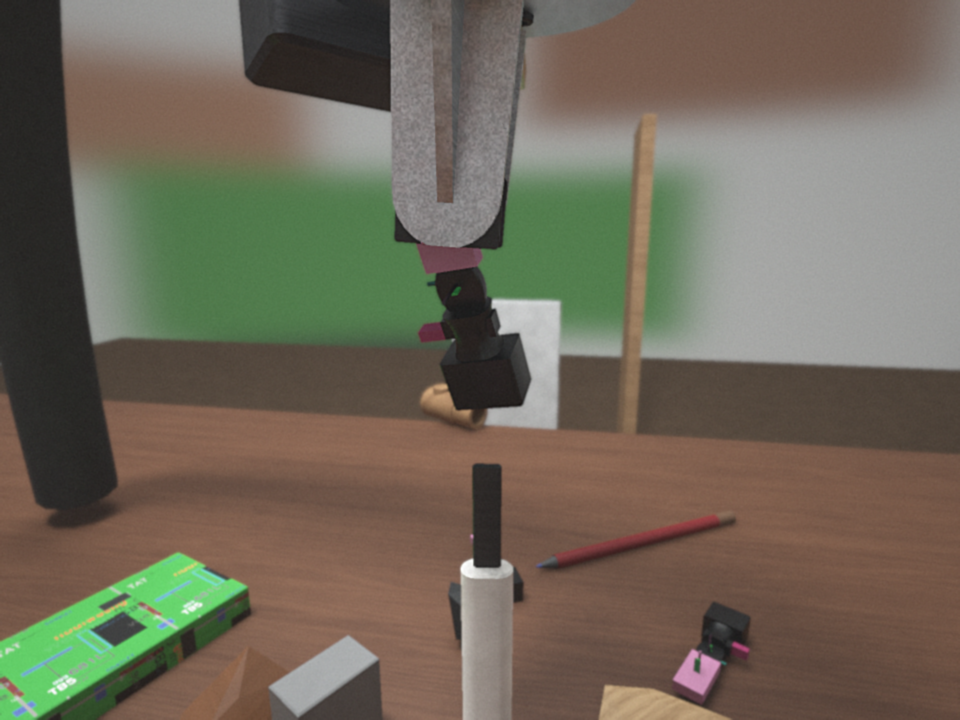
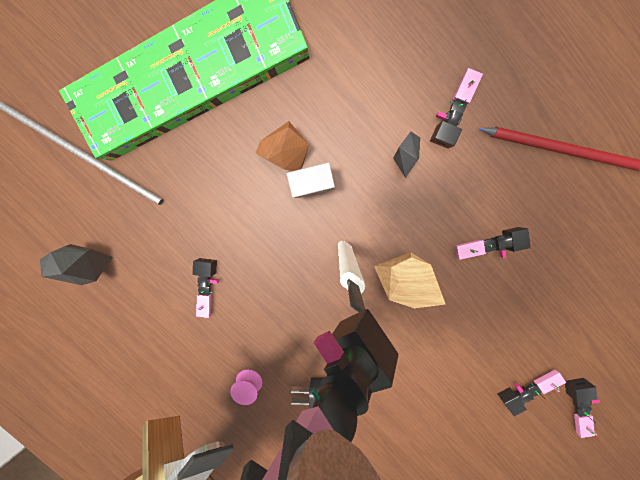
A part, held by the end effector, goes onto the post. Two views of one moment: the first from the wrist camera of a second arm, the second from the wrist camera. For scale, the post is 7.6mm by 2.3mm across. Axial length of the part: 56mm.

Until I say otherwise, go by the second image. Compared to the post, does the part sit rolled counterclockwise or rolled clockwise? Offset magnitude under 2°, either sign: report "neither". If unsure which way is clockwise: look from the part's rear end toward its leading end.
clockwise

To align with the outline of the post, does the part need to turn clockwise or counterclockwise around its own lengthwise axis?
counterclockwise

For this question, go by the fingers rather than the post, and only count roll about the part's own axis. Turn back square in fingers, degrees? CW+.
-14°

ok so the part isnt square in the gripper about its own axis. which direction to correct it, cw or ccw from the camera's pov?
ccw

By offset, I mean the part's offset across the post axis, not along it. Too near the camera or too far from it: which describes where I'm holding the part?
Too far from it.

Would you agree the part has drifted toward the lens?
No

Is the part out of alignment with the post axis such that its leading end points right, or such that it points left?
right

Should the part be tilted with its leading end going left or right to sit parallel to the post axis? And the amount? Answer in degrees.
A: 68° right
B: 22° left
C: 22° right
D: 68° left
B
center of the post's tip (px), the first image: (486, 464)
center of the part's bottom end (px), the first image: (494, 394)
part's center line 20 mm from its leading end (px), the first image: (472, 324)
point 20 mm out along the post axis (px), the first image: (486, 388)
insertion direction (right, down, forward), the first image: [0.00, 0.97, 0.24]
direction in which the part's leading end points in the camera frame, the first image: [0.26, 0.84, 0.48]
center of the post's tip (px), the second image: (358, 309)
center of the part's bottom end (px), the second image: (368, 337)
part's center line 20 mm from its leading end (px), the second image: (349, 382)
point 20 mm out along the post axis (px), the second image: (364, 337)
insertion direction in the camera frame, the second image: [0.06, -0.17, 0.98]
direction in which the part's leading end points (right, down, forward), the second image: [0.42, -0.22, 0.88]
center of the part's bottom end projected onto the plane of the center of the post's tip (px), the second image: (362, 311)
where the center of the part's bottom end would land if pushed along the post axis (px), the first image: (493, 464)

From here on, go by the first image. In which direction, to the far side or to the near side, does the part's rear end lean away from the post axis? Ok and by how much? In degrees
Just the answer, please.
16° to the near side

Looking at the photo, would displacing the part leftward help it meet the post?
Yes

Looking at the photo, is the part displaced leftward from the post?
No

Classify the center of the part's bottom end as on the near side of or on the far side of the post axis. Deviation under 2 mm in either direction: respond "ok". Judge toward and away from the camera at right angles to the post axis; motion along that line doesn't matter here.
ok

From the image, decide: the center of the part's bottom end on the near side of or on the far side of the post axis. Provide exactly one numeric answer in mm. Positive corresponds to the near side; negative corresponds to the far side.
0
